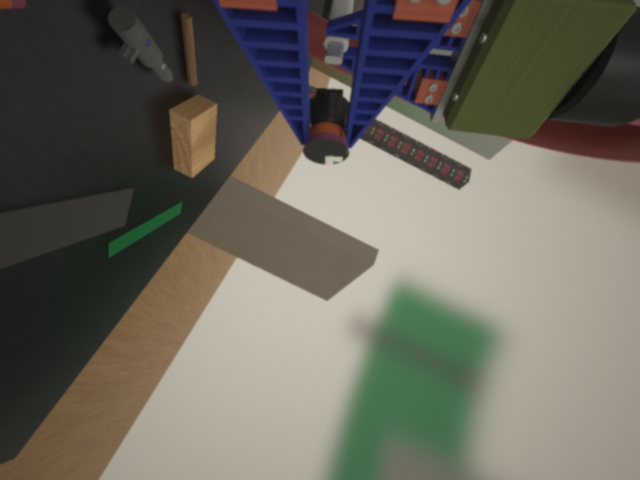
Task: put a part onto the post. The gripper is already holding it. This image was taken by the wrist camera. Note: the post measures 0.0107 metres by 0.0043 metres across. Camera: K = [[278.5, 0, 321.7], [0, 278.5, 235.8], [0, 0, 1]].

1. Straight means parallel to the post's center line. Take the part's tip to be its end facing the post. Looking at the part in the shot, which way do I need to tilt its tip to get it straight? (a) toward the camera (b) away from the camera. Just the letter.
b
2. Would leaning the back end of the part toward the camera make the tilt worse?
No
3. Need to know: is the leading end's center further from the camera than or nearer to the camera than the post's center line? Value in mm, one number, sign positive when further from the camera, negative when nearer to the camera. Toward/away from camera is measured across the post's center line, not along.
+4
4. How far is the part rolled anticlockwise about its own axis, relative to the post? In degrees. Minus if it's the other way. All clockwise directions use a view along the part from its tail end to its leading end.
+1
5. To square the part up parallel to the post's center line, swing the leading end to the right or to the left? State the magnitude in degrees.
4° right
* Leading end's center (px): (329, 94)
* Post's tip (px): (333, 60)
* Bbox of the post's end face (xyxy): [324, 55, 342, 64]
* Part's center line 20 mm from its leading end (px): (327, 123)
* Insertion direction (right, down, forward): [0.11, -0.84, 0.53]
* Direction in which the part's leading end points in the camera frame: [0.06, -0.94, 0.34]
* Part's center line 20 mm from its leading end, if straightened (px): (326, 116)
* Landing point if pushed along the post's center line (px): (334, 67)
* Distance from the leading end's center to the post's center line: 4 mm
